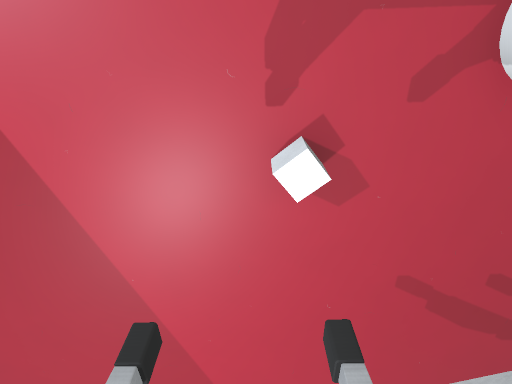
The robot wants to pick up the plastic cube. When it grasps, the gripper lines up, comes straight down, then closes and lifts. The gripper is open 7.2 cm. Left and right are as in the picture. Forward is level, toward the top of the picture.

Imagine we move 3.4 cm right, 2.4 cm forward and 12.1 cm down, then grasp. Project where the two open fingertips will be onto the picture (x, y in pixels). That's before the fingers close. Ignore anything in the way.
[246, 173] and [337, 171]

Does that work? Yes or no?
Yes

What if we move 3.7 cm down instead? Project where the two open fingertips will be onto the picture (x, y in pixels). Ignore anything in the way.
[181, 272] and [309, 270]

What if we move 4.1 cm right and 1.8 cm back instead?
[253, 358] and [407, 356]
